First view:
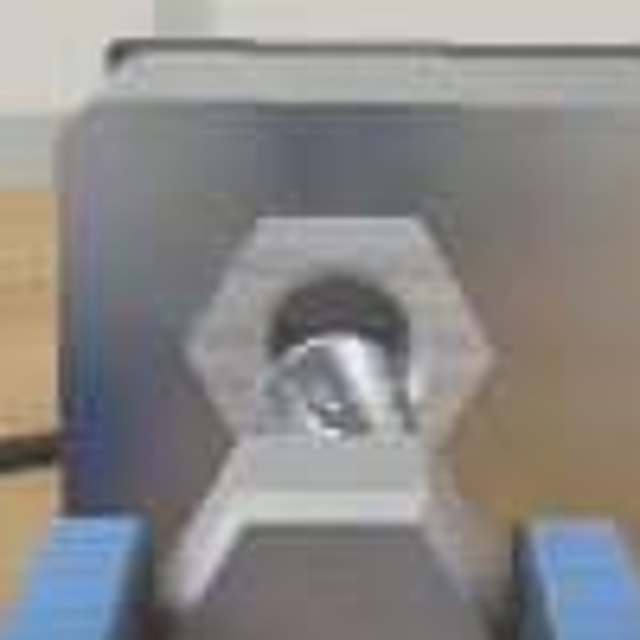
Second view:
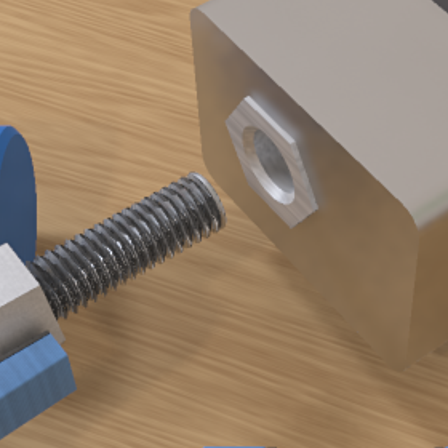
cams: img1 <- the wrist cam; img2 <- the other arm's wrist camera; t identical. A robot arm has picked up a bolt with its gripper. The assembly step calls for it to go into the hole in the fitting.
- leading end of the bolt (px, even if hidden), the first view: [338, 403]
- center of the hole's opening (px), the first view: [339, 352]
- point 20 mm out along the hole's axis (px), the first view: [339, 405]
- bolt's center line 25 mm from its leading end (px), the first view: [336, 484]
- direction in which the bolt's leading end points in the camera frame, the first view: [0.01, -0.19, 0.98]
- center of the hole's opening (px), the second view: [268, 165]
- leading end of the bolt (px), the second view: [208, 199]
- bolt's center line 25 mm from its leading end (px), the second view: [118, 249]
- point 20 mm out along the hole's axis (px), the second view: [199, 203]
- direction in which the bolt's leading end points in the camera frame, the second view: [0.78, -0.47, 0.41]
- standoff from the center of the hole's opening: 17.3 mm
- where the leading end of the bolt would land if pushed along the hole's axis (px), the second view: [267, 166]
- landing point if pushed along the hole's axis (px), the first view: [338, 357]

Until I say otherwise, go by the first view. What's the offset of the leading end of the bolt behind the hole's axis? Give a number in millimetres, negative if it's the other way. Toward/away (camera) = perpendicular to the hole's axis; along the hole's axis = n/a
0.6

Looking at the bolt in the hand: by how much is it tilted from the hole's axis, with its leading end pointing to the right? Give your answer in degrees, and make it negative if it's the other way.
0
